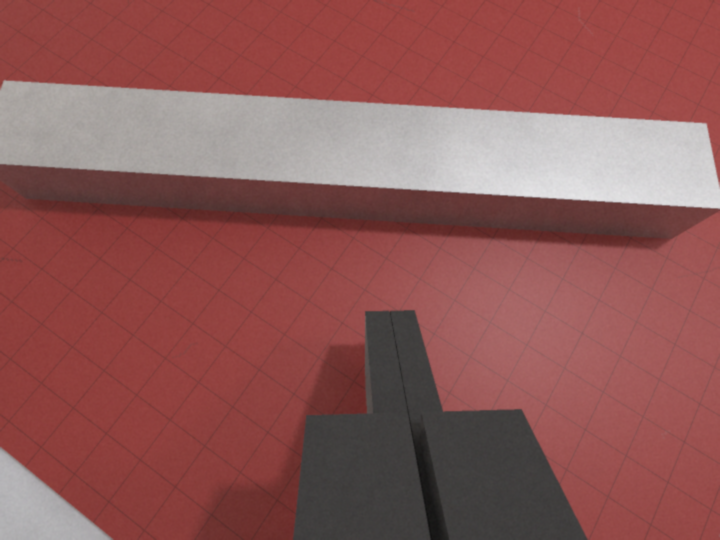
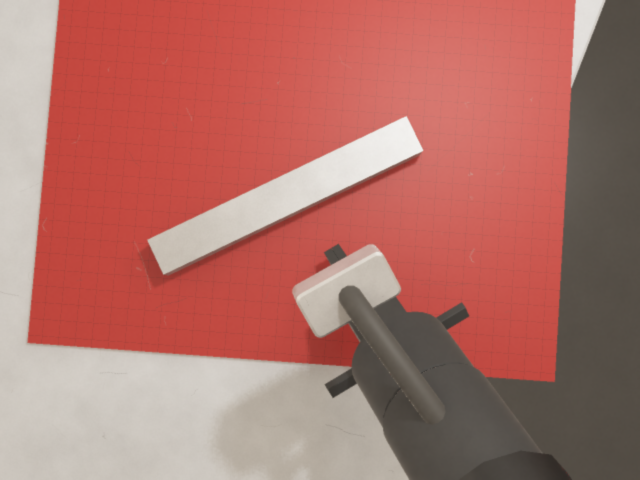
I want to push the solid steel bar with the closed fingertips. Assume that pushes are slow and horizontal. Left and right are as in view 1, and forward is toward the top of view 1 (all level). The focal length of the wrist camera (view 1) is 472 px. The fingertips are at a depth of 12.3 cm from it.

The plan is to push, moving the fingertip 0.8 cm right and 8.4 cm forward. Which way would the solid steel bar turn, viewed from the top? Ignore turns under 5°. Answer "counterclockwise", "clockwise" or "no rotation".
counterclockwise
